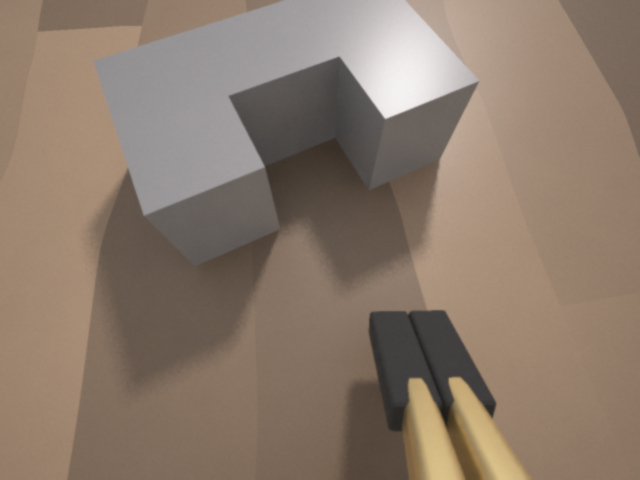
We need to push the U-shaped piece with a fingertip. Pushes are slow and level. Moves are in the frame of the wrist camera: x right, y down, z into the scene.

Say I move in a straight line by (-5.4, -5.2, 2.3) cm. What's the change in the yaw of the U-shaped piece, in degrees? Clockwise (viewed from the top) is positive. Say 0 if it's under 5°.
38

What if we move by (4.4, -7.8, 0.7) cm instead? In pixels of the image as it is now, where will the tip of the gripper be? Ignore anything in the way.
(572, 12)
